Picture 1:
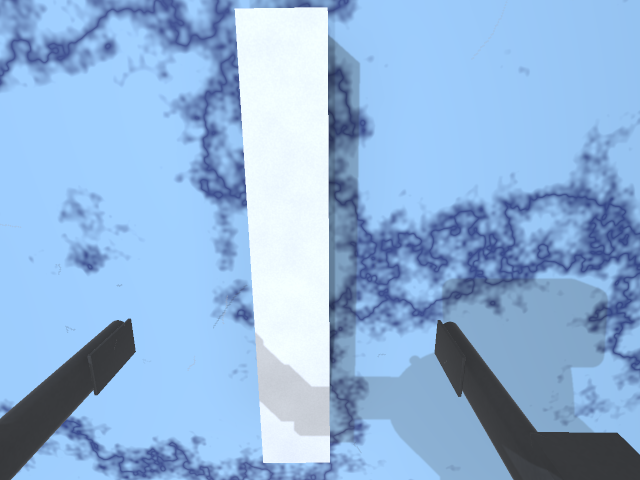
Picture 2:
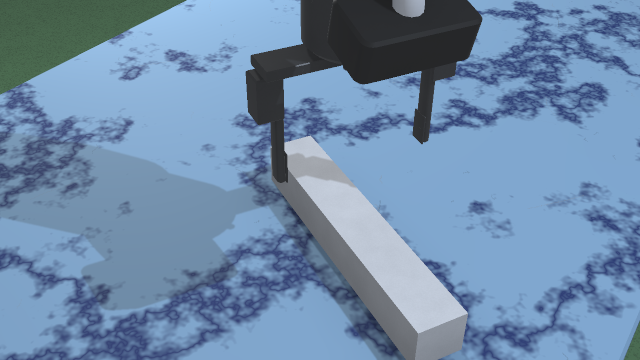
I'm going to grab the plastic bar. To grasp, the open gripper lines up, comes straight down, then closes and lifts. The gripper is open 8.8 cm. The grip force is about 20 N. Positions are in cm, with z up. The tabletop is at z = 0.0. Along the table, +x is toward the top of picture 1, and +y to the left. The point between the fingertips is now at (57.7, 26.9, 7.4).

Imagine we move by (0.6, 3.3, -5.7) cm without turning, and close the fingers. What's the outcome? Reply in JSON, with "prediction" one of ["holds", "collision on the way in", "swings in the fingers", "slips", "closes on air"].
{"prediction": "collision on the way in"}

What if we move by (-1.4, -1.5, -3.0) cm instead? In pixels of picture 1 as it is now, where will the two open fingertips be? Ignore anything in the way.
(218, 329) and (448, 330)
